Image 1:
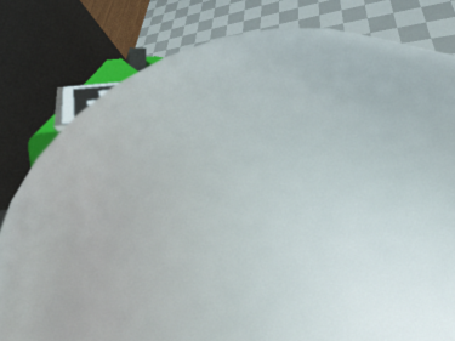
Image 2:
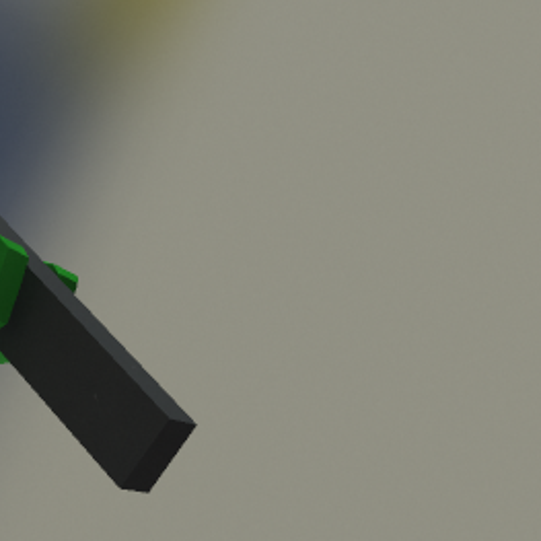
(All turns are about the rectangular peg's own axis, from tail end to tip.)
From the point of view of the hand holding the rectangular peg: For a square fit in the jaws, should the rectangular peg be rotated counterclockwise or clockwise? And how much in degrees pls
7° counterclockwise
